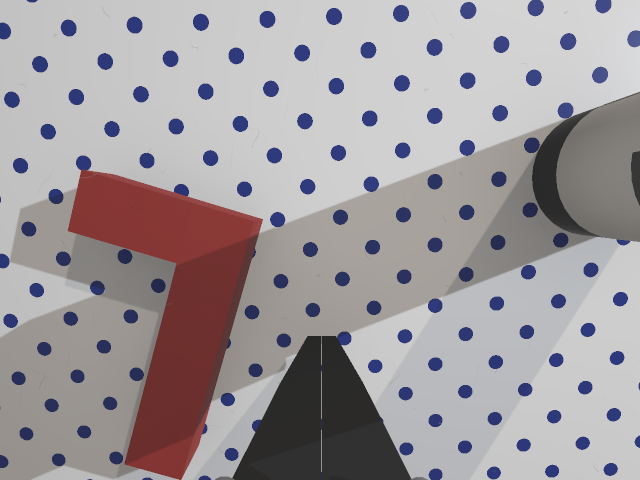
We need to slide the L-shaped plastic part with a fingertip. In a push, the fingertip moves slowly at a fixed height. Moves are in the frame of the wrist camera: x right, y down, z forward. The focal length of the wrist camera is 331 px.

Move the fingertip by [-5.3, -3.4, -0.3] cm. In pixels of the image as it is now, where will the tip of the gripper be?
[194, 269]

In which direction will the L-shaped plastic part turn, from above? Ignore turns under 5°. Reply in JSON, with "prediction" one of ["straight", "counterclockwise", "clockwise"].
{"prediction": "counterclockwise"}
